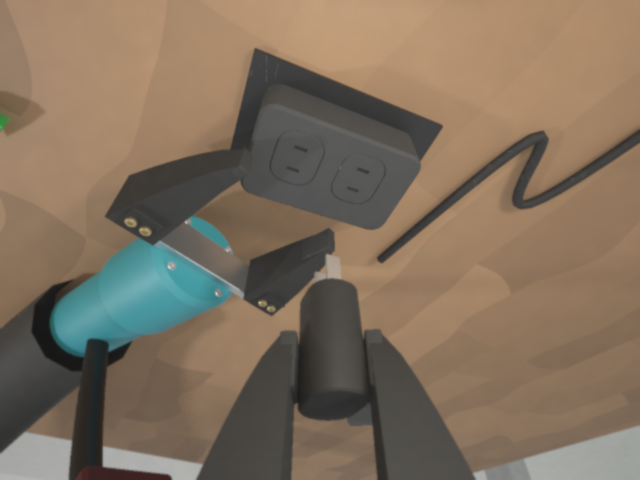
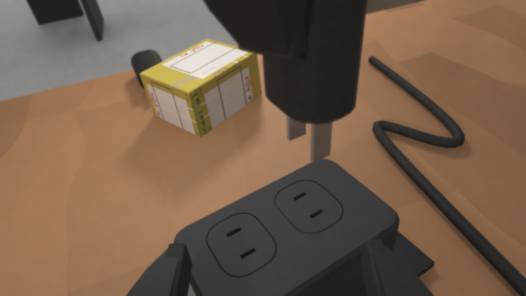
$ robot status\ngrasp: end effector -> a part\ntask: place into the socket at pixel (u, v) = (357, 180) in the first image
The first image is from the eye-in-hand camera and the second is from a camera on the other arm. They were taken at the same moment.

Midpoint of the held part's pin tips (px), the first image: (326, 265)
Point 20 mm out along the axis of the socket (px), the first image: (360, 202)
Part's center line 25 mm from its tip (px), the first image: (328, 311)
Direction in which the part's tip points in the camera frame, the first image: [-0.02, -0.70, 0.71]
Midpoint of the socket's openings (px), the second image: (308, 204)
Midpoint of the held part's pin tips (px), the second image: (308, 147)
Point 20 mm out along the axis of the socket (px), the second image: (306, 171)
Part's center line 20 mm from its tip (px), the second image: (308, 92)
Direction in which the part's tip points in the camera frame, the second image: [0.07, 0.77, 0.63]
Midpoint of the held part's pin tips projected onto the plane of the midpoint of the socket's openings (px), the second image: (311, 244)
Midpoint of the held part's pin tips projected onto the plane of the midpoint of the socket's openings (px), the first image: (325, 199)
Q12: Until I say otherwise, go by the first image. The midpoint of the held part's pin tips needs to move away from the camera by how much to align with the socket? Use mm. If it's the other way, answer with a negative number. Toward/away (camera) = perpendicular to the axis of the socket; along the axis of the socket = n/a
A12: -10
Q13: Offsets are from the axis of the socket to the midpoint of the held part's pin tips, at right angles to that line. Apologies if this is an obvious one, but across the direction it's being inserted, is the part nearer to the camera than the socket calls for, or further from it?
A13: further
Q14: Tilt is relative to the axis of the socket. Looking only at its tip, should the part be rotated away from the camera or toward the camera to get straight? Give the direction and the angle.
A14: Away from the camera, 2°
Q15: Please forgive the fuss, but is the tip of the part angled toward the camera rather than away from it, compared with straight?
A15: Yes
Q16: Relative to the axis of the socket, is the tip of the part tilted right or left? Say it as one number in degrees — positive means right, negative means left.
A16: -1
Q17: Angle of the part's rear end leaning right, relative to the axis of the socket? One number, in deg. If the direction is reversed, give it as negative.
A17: +1
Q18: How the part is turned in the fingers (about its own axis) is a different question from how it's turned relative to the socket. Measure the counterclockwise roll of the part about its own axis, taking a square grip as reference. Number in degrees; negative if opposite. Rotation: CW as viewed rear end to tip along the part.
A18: -24
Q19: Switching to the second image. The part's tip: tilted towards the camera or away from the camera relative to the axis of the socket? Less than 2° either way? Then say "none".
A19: none
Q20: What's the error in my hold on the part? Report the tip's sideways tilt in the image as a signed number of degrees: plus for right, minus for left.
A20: -2°
